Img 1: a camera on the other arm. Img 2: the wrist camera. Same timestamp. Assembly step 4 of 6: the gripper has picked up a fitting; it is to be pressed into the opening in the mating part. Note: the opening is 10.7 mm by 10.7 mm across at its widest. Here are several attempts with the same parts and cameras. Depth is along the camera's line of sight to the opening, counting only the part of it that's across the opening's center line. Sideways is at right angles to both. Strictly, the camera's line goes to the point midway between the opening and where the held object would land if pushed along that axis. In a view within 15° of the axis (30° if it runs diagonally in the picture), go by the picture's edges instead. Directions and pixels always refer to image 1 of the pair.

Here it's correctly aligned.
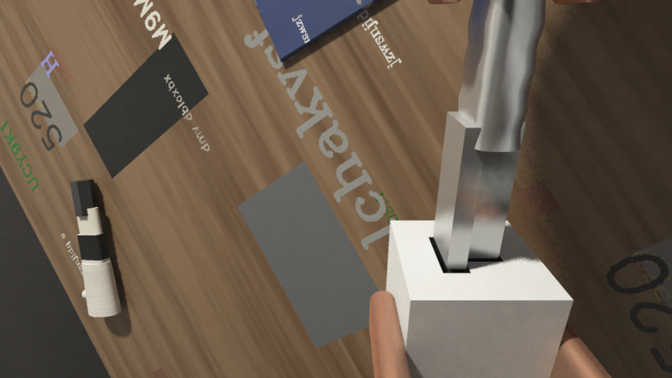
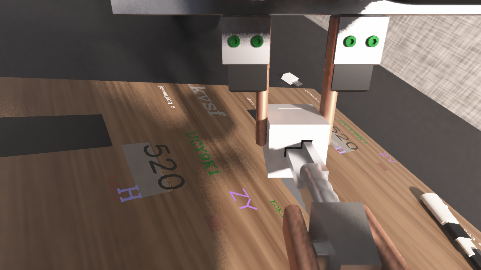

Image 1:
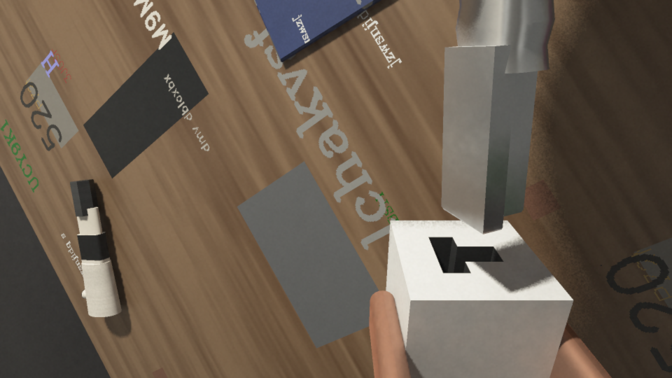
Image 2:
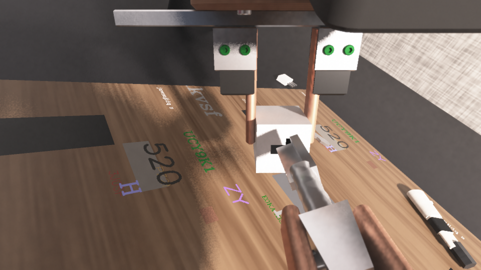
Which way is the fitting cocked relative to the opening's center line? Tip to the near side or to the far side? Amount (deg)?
1° to the near side

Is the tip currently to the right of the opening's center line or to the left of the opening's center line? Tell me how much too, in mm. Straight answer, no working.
2.1 mm right

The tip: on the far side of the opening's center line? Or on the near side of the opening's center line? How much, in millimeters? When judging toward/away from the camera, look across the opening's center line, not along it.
5.6 mm to the near side

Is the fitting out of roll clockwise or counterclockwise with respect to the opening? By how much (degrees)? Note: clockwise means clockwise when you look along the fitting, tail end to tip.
19° counterclockwise

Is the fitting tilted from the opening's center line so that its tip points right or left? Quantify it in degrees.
5° right
